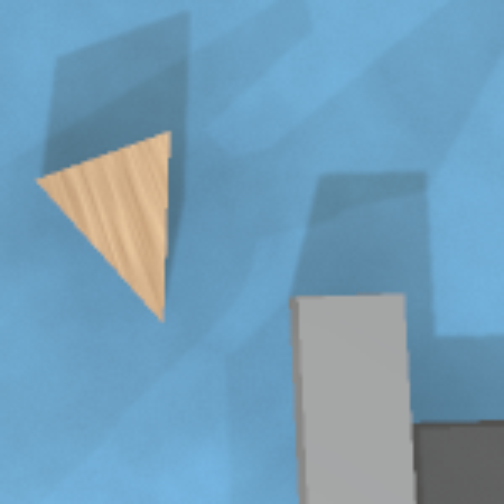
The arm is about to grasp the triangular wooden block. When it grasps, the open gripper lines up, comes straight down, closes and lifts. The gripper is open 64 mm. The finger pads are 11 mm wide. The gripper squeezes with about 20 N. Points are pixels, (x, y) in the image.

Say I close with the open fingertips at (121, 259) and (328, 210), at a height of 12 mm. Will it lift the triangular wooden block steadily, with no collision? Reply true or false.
false
